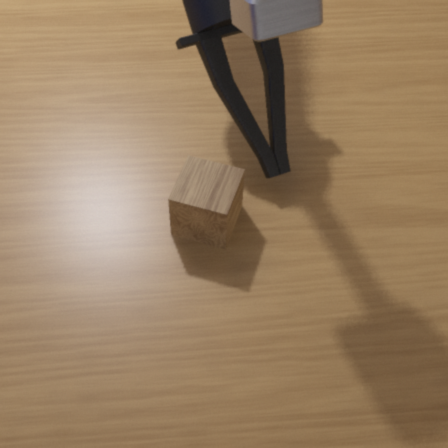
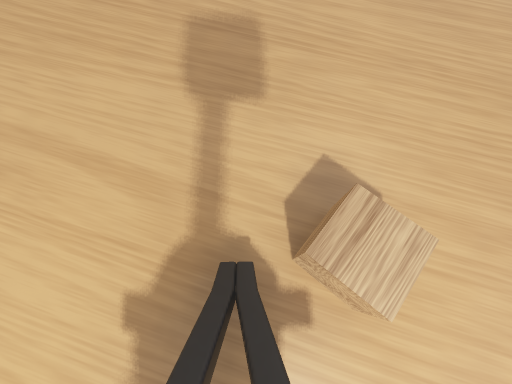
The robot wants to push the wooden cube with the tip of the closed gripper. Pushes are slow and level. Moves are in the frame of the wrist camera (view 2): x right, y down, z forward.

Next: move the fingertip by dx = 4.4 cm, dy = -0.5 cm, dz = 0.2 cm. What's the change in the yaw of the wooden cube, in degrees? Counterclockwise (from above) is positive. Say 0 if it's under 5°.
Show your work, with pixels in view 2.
The push goes from (236, 268) to (322, 257).
In view 2, it goes mostly right.
The center of mass is at (354, 251). Projected to the push's height, it's at (350, 252).
The push's line passes through the center of mass.
Pushing right, through the center of mass, slides it with almost no turn.
Answer: 0

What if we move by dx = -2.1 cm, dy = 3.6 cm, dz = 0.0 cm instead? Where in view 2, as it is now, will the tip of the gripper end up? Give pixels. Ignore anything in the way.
(195, 338)

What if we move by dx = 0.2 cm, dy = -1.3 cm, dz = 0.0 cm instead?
(240, 243)

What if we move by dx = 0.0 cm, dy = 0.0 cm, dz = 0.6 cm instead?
(237, 265)

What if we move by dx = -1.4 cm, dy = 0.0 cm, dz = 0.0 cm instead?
(209, 268)
